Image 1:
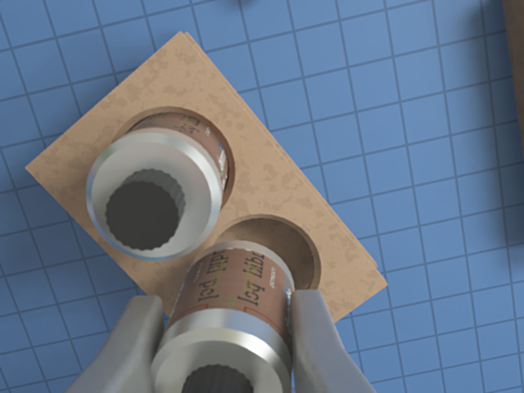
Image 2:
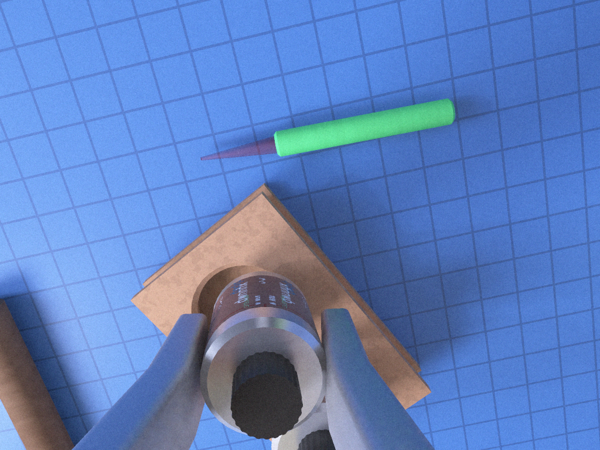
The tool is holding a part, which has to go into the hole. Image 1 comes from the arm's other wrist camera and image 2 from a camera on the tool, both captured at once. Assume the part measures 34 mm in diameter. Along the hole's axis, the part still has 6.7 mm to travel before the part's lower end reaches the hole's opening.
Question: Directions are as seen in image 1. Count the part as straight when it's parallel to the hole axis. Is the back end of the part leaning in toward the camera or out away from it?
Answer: away
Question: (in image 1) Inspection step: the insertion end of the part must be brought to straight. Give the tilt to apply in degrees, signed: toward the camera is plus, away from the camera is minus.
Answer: -6°
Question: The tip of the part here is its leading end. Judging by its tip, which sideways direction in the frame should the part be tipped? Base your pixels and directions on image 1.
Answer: Left
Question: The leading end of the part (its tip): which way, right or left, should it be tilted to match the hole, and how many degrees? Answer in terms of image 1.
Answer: Left, 5°
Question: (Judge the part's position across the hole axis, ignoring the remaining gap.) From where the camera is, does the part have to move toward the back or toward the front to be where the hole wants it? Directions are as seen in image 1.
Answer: front
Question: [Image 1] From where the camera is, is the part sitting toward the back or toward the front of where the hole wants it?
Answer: back
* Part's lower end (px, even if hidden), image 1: (240, 285)
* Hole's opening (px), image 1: (260, 271)
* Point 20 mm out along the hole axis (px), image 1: (261, 299)
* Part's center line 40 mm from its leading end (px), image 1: (223, 371)
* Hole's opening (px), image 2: (244, 312)
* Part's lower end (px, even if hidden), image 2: (261, 315)
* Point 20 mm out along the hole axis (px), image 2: (239, 339)
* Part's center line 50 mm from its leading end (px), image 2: (265, 386)
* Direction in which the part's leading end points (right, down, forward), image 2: [-0.09, -0.18, 0.98]
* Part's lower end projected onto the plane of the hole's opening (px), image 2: (262, 307)
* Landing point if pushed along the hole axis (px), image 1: (240, 276)
